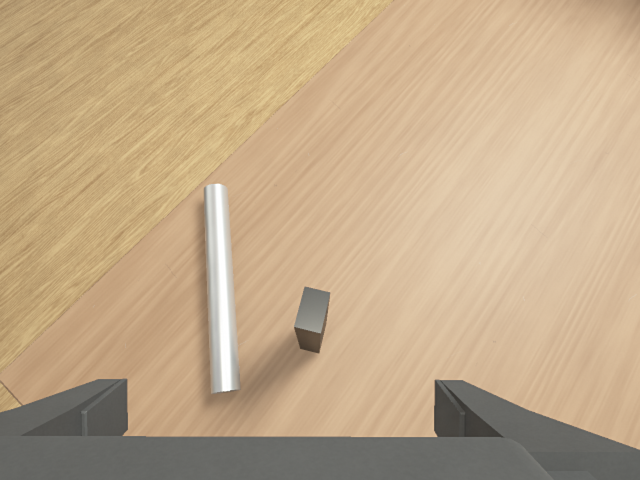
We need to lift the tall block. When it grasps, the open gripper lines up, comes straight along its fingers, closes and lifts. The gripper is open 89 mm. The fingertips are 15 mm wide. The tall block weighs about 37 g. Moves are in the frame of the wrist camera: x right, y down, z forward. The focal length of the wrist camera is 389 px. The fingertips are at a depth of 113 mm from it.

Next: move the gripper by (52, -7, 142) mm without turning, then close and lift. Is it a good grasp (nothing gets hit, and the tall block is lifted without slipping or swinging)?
No.

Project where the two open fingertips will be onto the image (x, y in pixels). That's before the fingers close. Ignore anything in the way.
(314, 302) and (449, 303)

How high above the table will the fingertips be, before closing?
78 mm

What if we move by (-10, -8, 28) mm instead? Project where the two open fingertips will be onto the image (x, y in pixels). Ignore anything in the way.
(138, 349) and (383, 350)

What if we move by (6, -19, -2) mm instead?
(144, 340) and (455, 341)

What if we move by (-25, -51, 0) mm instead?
(41, 228) and (347, 230)

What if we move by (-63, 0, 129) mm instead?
(129, 316) and (273, 317)

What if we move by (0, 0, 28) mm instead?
(166, 371) and (411, 372)

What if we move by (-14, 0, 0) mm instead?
(81, 403) and (387, 404)

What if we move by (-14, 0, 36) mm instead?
(136, 365) and (369, 365)
